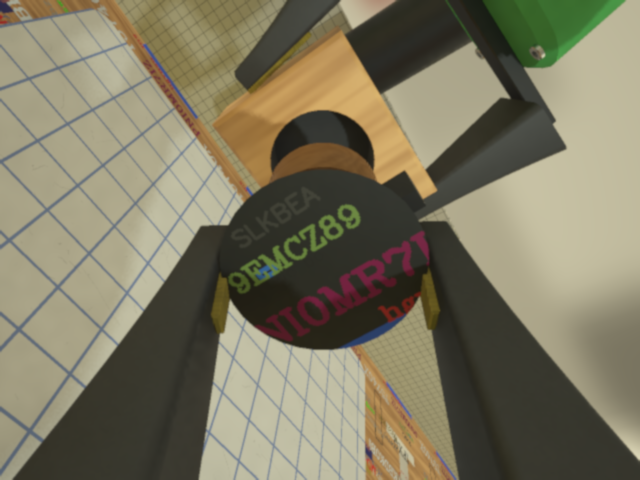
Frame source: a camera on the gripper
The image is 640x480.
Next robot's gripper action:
It's lined up and straight, so guide it straight in.
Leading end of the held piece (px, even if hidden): (323, 195)
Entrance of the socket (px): (322, 162)
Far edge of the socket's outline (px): (323, 210)
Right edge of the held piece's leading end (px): (375, 194)
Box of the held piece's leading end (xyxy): [270, 144, 375, 241]
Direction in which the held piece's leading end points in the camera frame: [0.00, -0.46, 0.89]
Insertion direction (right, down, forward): [0.00, -0.46, 0.89]
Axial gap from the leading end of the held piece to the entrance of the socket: 25.9 mm
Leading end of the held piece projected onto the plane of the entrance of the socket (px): (322, 165)
